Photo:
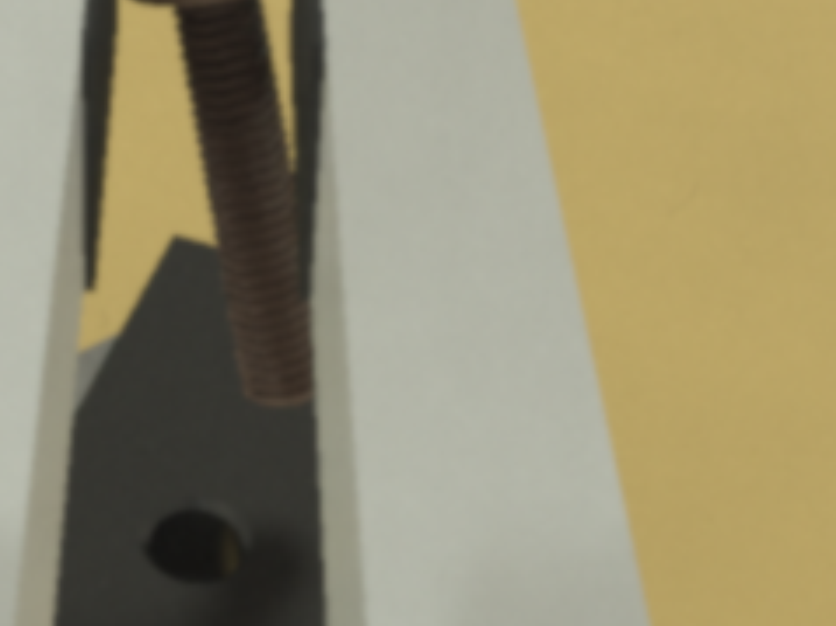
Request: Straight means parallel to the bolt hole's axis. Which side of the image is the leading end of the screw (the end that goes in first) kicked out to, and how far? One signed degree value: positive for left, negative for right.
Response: -12.7°

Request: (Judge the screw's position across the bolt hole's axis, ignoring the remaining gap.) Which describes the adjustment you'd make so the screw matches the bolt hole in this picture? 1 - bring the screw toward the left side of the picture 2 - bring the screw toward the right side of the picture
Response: 1

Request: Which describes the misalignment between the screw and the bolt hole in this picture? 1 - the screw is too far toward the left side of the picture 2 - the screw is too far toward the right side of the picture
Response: 2

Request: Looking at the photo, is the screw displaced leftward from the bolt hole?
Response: No

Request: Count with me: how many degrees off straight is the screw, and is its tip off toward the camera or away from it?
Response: 15.6 degrees, toward the camera.

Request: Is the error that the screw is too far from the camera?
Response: Yes

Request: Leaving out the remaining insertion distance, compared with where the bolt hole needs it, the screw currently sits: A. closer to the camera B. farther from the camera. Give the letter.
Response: B
